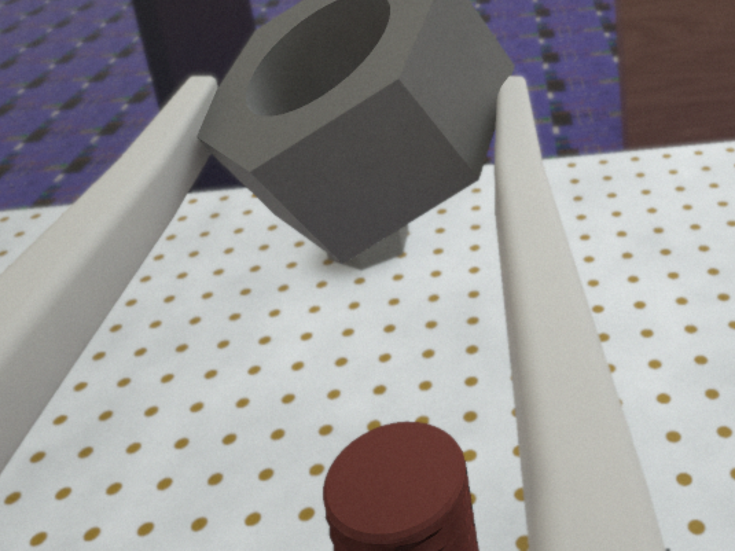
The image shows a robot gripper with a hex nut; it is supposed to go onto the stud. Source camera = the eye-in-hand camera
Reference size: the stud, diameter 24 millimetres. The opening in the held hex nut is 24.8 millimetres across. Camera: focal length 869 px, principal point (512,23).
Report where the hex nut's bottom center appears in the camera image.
(395,142)
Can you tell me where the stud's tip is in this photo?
(394,473)
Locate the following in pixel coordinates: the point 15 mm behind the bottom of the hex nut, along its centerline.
(339,76)
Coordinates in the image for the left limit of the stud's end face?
(326,491)
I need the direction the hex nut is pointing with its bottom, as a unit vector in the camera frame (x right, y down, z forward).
[0.48, 0.71, 0.51]
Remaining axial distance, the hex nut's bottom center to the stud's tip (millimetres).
52.0 mm
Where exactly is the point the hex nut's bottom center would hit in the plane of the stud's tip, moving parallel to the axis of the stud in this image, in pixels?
(436,405)
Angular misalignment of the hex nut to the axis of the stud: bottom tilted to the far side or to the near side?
far side
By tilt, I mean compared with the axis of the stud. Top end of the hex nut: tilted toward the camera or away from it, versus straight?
Toward
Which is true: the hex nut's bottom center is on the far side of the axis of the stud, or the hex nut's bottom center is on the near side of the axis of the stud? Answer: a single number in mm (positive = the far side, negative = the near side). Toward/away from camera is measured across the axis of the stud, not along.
12.2
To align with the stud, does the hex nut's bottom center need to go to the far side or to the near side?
near side
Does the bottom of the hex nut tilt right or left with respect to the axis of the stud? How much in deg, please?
right, 26 deg
